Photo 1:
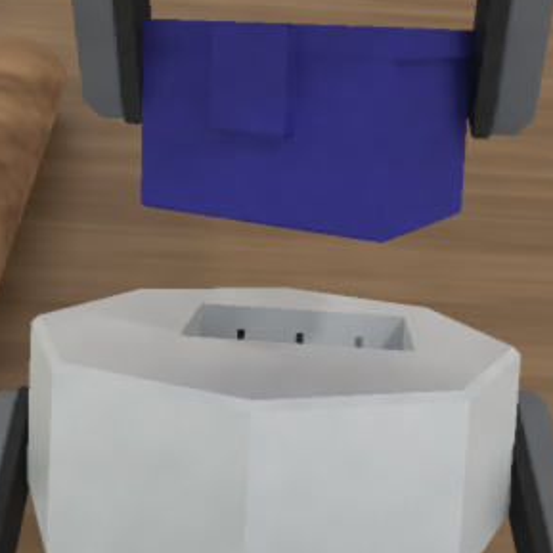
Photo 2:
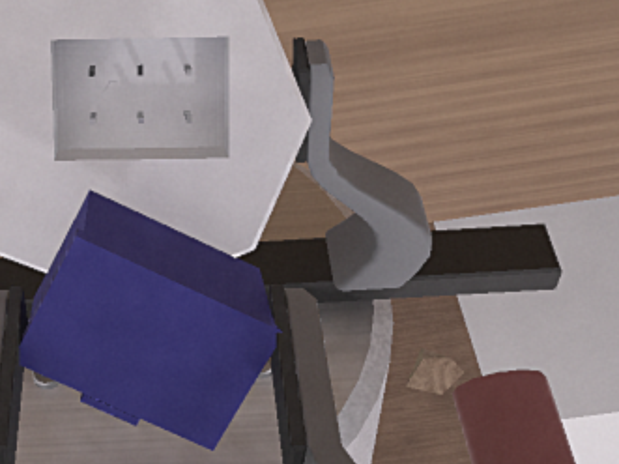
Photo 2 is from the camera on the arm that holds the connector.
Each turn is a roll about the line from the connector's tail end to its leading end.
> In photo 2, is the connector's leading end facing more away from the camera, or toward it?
away

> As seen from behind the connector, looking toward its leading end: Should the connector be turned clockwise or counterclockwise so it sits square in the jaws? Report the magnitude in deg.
counterclockwise, 27°

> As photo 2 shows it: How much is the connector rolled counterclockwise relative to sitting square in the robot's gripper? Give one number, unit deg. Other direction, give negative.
-27
